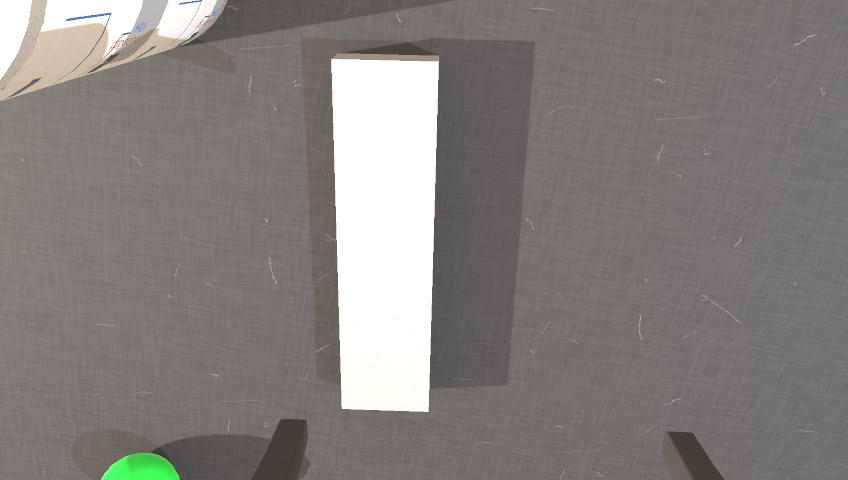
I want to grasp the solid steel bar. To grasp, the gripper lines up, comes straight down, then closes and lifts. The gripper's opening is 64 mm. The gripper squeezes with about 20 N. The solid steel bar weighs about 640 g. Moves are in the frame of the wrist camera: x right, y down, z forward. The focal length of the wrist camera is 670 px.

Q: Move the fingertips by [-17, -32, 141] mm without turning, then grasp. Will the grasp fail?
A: No

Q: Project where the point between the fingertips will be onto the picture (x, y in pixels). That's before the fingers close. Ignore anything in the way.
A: [407, 247]

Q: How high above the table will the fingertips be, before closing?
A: 4 mm

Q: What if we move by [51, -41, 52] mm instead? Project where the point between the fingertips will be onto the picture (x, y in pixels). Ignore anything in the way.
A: [664, 218]

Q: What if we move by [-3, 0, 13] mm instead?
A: [465, 417]

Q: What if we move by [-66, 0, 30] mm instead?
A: [177, 397]

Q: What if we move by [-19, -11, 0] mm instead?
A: [378, 377]

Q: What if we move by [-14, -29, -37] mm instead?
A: [400, 292]

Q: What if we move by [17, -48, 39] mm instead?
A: [542, 186]
